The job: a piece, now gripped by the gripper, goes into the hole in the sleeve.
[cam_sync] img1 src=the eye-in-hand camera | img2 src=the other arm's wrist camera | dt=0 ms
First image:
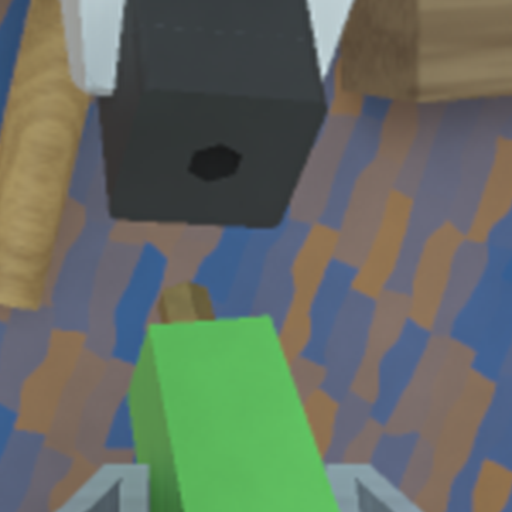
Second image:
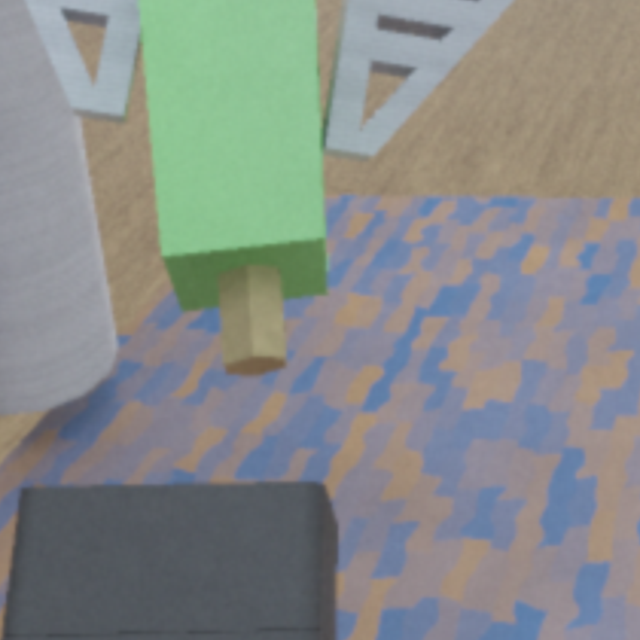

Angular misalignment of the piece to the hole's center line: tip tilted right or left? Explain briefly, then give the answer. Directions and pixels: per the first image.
Tip at [182, 295]
20 mm back along its center line: [223, 466]
If it were straight, that would be at [202, 462]
The difference has a component of 20.6 px right
At about 10.23 px/mm, that's 20.6 / 10.23 = 2.0 mm
Its tail end leans asin(2.0 / 20) = 6° that way, so its tip points left
So: Left
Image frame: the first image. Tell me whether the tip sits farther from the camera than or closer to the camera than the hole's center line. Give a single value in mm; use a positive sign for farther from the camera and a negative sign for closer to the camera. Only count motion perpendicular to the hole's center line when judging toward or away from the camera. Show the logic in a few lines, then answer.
The first image: tip at [182, 295], hole at [214, 163]
The second image: tip at [255, 366], hole at [192, 508]
Let g be the gap along the axis, d the offset away from the first image's camera, and s the offset to the right in the first image
s ≈ -5.1 mm
In the first image it looks 12.7 mm out along the axis: 0.77 g + 0.64 d + 0.01 s = 12.7
In the second image it looks 10.3 mm out along the axis: 0.99 g - 0.14 d + 0.02 s = 10.3
Solving: g = 11.4 mm, d = 6.2 mm
So: 6.2
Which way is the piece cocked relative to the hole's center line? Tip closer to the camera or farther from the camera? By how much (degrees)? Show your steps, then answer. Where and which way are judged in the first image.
If it were straight, the piece would be seen about 54° from end-on
It's seen about 59° from end-on
Its tail end leans 59 - 54 = 5° farther from the camera, so its tip points closer to the camera
So: 5° closer
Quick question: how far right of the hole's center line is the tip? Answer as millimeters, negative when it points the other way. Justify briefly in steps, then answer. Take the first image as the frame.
Tip at [182, 295], hole at [214, 163]
Gap along the axis ≈ 11.4 mm
Pushed straight in, it lands at [171, 208]
Its miss has a component of 48.6 px left
Scale that way ≈ 9.58 px/mm
Offset = 48.6 / 9.58 = 5.1 mm
So: -5.1
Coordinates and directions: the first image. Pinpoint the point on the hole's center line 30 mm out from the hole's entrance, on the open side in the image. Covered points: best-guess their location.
[248, 410]
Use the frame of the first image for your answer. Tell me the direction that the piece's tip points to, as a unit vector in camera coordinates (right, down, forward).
[-0.20, -0.89, 0.40]
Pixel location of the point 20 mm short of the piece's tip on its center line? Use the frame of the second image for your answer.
[240, 134]
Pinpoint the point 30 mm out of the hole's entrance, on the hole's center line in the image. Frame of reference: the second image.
[220, 108]
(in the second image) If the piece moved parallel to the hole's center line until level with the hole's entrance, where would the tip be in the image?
[247, 523]
